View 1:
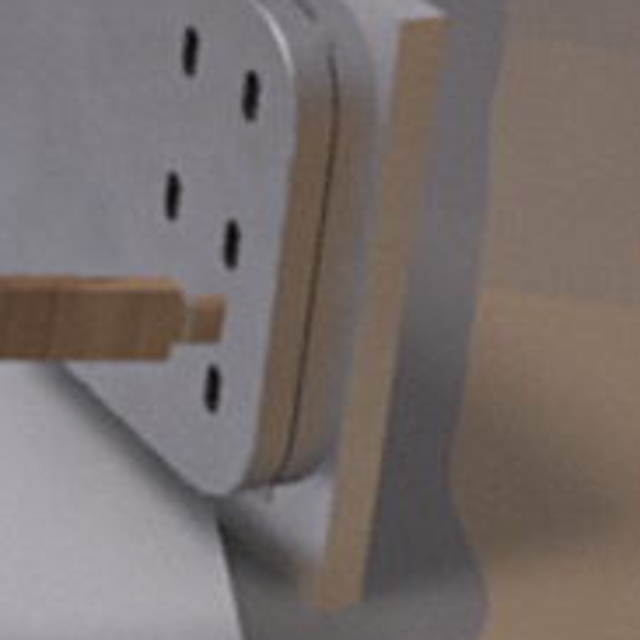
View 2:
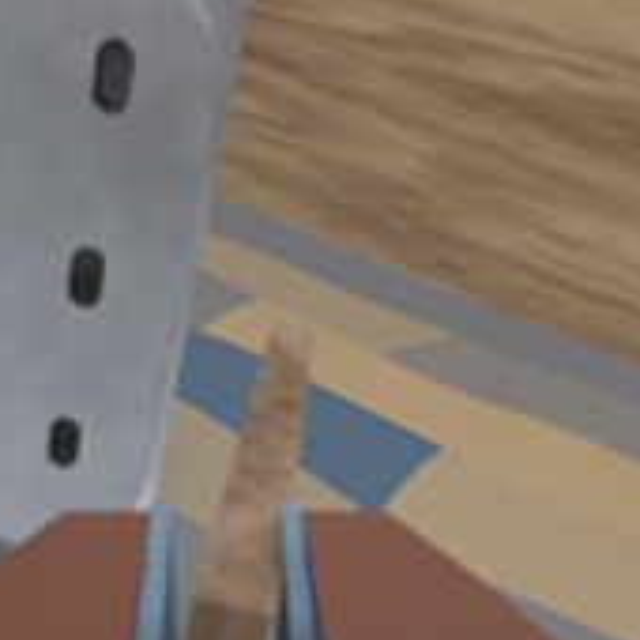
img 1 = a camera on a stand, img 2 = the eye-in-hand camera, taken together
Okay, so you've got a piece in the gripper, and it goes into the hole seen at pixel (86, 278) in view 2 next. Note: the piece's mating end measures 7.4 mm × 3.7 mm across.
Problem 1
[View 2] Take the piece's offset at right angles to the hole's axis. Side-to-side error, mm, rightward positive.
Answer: 26 mm
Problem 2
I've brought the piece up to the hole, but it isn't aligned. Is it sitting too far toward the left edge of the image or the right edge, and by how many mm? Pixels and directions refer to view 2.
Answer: The right edge, 26 mm
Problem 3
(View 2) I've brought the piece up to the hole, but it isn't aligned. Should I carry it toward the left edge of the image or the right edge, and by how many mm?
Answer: The left edge, 26 mm
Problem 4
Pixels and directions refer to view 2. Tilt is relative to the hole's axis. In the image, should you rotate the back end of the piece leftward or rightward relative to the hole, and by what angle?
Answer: Rightward, 7°
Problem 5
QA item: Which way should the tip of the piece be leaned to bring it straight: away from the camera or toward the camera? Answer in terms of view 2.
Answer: The tip should be leaned 5° toward the camera.
